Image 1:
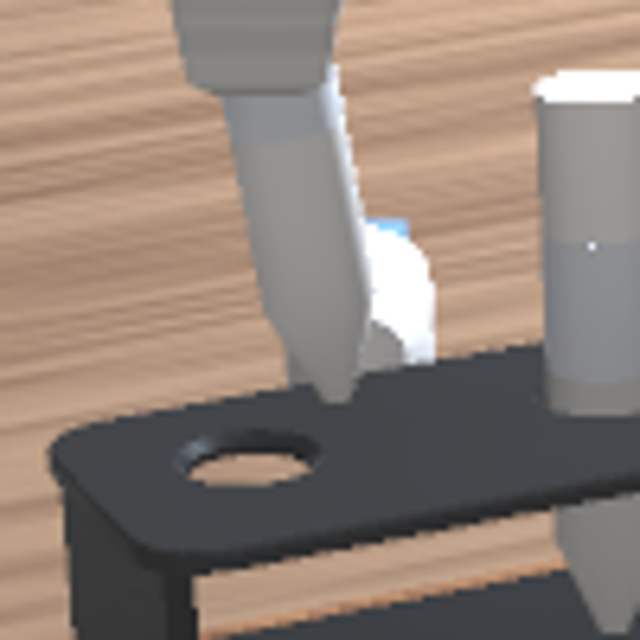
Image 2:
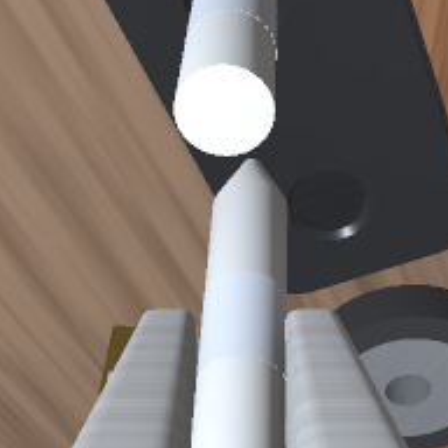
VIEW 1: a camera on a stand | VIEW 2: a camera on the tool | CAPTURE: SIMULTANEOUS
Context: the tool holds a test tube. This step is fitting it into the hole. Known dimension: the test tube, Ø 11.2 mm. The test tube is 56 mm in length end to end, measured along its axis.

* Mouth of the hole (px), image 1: [248, 456]
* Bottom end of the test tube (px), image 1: [338, 398]
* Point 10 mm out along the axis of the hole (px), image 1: [241, 357]
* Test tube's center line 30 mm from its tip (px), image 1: [282, 106]
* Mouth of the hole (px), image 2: [329, 205]
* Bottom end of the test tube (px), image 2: [252, 165]
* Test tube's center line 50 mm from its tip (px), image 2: [238, 437]
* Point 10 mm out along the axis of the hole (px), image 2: [332, 242]
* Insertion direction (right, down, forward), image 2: [0.04, -0.69, 0.72]
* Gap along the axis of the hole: 1.0 mm
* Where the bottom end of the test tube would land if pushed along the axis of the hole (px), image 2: [252, 161]
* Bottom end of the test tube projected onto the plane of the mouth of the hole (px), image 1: [338, 407]
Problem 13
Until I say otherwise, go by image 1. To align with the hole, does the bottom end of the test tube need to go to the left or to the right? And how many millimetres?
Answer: Left, 9.0 mm
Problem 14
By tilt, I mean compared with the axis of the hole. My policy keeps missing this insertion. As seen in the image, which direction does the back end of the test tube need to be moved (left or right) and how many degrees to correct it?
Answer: Right, 7 degrees
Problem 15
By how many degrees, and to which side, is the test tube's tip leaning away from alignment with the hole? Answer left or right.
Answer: 7 degrees, right
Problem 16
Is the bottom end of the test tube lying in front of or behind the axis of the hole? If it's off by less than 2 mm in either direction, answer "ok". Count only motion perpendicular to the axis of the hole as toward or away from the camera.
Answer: Behind
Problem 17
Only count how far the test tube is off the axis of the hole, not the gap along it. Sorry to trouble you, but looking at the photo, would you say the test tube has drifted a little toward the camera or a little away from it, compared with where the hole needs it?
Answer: away
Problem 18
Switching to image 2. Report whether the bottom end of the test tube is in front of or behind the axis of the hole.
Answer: In front
